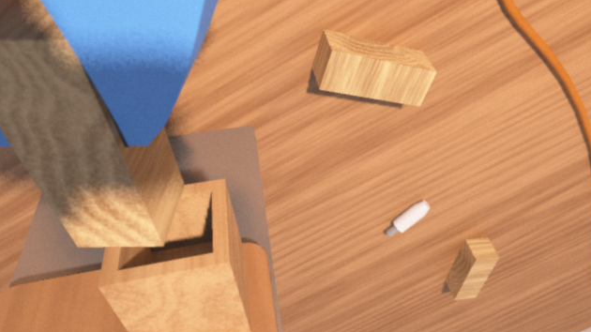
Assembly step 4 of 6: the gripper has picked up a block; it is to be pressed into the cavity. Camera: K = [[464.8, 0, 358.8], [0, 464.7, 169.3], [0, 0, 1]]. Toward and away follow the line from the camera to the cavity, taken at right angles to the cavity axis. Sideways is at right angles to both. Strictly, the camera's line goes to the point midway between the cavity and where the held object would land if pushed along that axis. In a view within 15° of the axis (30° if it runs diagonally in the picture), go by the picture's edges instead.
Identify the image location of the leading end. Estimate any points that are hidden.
(135,215)

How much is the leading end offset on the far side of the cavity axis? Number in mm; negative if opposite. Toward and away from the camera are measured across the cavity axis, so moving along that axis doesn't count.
-3

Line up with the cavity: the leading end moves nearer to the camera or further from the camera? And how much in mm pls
3 mm further

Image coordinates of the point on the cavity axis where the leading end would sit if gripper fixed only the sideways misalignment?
(156,198)

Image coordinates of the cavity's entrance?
(168,226)

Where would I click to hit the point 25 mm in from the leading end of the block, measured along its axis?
(102,148)

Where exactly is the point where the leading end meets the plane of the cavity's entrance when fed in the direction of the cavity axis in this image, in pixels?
(148,243)

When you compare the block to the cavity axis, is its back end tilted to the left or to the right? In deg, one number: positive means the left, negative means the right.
0

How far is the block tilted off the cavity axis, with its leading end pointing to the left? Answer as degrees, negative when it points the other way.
0

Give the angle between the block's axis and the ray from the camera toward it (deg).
47

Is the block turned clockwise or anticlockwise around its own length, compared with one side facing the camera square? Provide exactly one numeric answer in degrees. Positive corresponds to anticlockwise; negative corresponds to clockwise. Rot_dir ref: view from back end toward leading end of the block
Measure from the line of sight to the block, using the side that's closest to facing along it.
-35

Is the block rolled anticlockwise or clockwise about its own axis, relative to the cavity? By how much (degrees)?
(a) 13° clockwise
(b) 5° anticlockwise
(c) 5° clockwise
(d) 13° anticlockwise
a

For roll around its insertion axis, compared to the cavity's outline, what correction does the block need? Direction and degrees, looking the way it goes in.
Counterclockwise 13°

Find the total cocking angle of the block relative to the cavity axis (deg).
0
